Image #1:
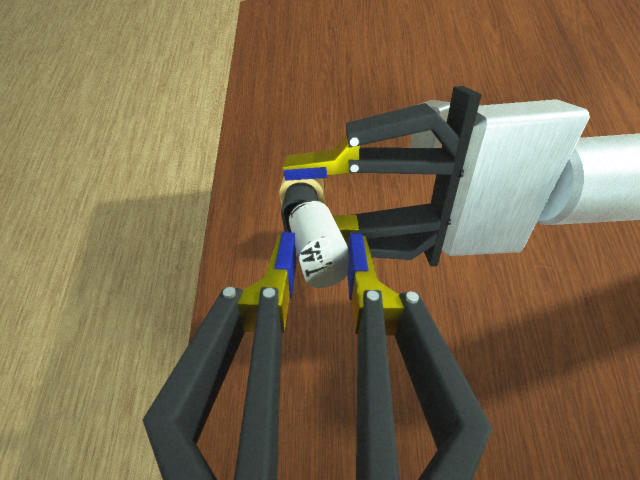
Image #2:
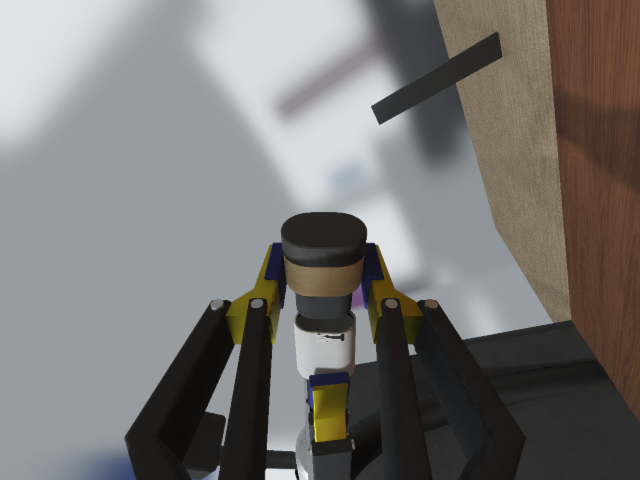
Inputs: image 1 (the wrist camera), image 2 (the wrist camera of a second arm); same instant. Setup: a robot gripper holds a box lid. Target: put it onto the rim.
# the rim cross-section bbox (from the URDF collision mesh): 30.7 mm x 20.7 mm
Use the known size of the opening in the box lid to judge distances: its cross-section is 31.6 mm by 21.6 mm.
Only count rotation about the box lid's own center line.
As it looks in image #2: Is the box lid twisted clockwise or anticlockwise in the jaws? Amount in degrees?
10° clockwise
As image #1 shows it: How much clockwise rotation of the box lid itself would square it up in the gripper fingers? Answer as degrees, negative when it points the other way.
10
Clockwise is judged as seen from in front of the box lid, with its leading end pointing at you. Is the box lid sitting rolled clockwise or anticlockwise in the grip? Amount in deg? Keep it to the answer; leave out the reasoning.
10° clockwise
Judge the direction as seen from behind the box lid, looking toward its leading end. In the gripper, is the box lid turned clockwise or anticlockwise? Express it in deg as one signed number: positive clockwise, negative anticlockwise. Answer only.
-10
